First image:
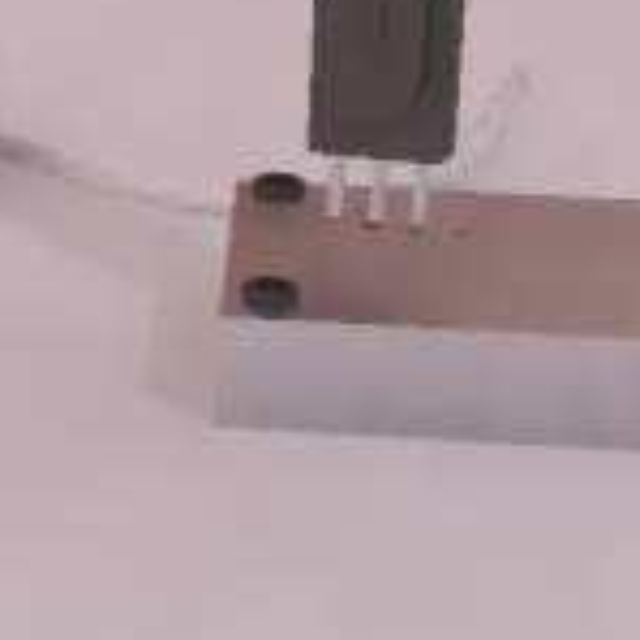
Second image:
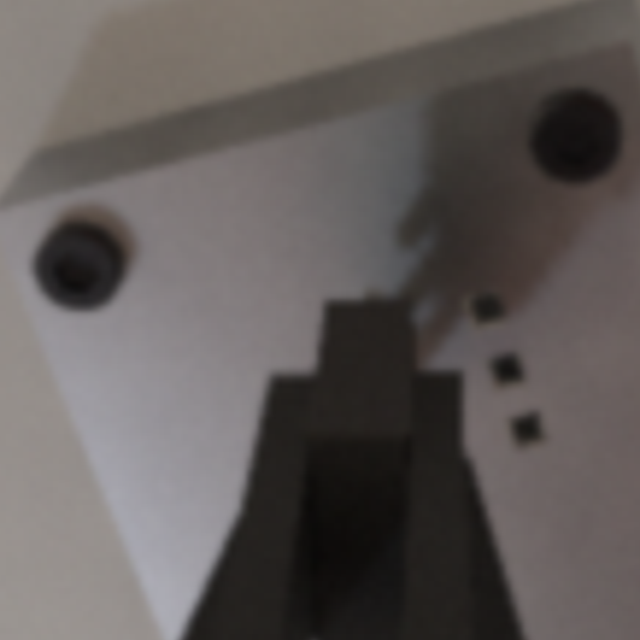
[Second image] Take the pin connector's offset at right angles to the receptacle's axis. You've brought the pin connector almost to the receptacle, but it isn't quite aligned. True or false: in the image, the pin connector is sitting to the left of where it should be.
True

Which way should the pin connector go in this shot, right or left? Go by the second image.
It should go right.

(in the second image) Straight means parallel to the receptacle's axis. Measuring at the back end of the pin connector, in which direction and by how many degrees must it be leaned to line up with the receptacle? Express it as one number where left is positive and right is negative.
+4.5°

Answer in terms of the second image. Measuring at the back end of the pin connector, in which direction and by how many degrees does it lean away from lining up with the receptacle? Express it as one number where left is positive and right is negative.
-4.5°

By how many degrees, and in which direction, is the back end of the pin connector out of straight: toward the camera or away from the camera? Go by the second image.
3.6°, toward the camera

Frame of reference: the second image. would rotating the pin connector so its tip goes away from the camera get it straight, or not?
no

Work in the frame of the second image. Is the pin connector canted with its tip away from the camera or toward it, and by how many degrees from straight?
Tip away from the camera, 3.6°

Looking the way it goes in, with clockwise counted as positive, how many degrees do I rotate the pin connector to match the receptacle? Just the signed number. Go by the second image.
-16.2
